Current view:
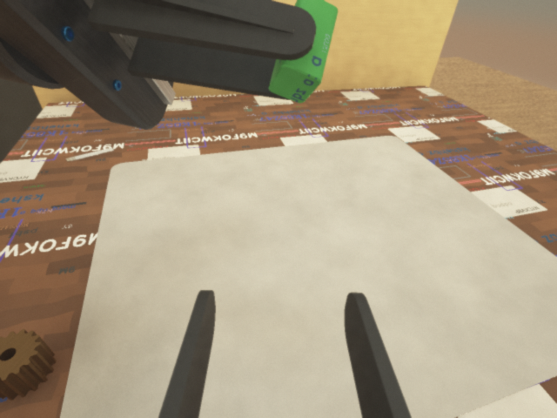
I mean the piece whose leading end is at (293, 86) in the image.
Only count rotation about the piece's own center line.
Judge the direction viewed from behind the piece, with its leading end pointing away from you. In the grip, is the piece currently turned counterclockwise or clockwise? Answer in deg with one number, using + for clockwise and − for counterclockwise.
-20
